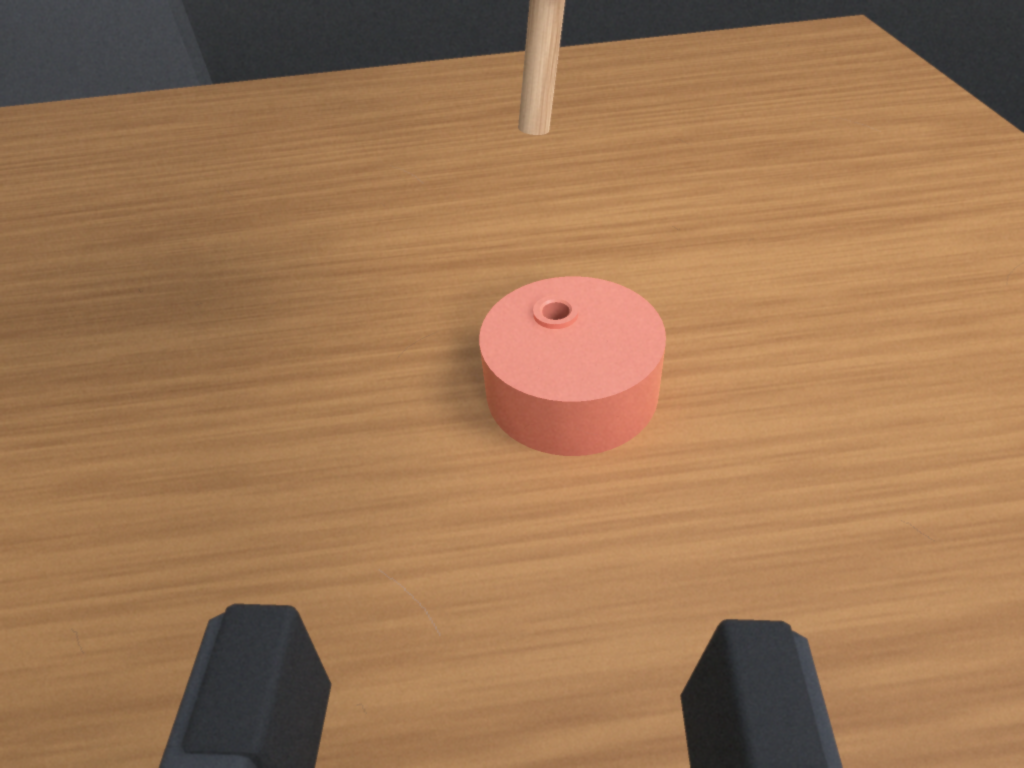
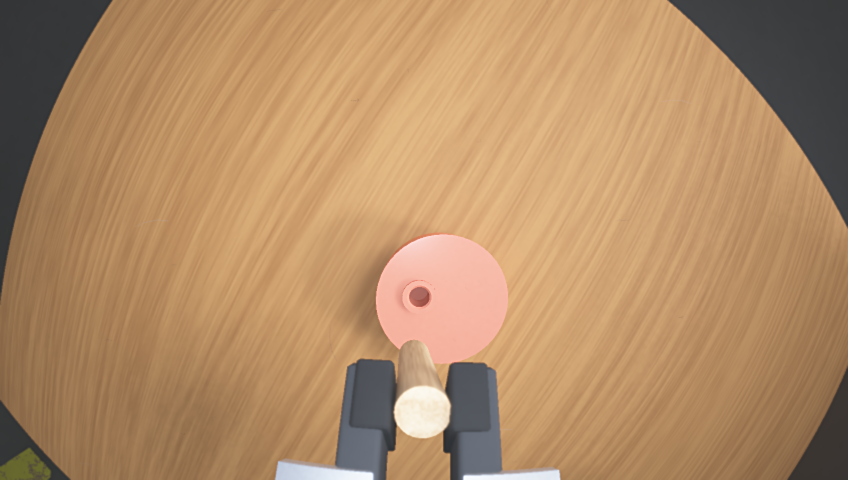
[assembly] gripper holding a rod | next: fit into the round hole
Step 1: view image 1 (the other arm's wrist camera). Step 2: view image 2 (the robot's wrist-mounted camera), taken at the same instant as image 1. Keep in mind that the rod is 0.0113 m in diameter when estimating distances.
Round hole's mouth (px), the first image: (555, 309)
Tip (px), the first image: (533, 129)
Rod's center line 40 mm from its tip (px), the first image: (546, 6)
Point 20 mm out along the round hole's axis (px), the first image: (554, 273)
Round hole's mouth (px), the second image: (419, 297)
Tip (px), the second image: (413, 354)
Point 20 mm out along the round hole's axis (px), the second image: (420, 304)
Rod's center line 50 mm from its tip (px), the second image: (419, 387)
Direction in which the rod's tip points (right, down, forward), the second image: [-0.05, 0.13, 0.99]
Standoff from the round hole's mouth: 84.4 mm
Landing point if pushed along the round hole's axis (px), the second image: (411, 305)
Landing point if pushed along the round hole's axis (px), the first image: (541, 308)
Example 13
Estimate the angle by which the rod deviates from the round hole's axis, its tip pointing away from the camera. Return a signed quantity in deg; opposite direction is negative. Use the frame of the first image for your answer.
-6
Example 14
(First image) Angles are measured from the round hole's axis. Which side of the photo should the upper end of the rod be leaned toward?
The left.
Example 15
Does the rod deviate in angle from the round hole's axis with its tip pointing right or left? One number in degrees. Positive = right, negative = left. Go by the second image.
-1
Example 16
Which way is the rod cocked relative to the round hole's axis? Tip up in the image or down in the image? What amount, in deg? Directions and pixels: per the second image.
Down, 10°
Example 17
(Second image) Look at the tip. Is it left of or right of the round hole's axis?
Left
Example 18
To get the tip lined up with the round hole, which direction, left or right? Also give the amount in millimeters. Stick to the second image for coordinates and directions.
Right, 4.7 mm
